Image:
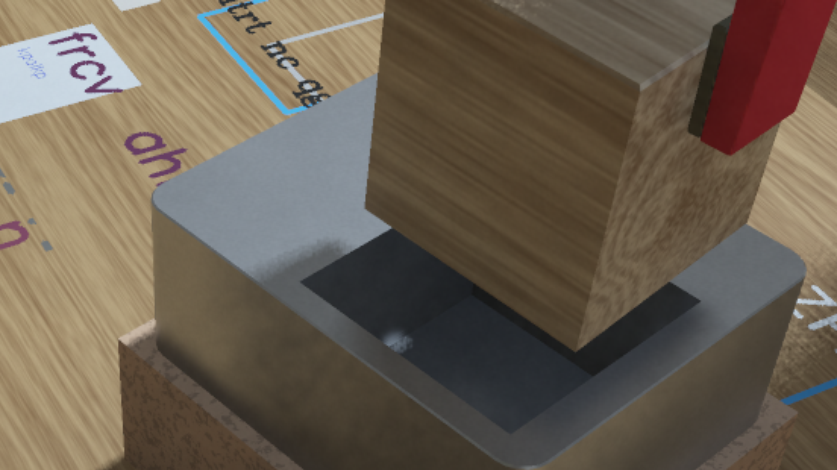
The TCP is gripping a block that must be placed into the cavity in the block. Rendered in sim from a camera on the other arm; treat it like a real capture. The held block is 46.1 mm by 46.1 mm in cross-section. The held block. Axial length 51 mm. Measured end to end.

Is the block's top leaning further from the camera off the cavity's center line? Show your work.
If it were straight, the block would be seen about 53° from end-on
It's seen about 50° from end-on
Its top leans 53 - 50 = 3° nearer to the camera, so its bottom points further from the camera
So: No
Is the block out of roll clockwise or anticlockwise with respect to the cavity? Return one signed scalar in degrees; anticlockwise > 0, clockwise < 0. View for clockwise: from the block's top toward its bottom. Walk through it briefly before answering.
Across its bottom, its midline runs from [456, 155] to [661, 285]
Matched to the cavity, that would run from [459, 154] to [658, 287]
So it's rolled about 2° anticlockwise
So: 2
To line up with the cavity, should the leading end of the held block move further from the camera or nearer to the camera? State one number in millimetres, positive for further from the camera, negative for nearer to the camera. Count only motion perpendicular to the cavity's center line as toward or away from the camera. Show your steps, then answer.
Bottom at [554, 218], cavity at [499, 291]
Gap along the axis ≈ 10.5 mm
Pushed straight in, it lands at [546, 265]
Its miss has a component of 33.2 px further from the camera
Scale that way ≈ 3.68 px/mm
Offset = 33.2 / 3.68 = 9.0 mm
So: -9.0
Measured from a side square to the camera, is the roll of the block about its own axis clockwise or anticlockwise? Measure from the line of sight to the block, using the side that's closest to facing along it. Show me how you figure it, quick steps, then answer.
Across its bottom, its midline runs from [456, 155] to [661, 285]
Square to the camera, that would run from [425, 193] to [687, 243]
So it's rolled about 32° clockwise
So: Clockwise
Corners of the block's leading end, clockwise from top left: [368, 211], [538, 104], [741, 224], [574, 351]
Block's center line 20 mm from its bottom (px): [575, 124]
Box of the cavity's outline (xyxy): [299, 171, 701, 434]
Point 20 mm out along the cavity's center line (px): [514, 198]
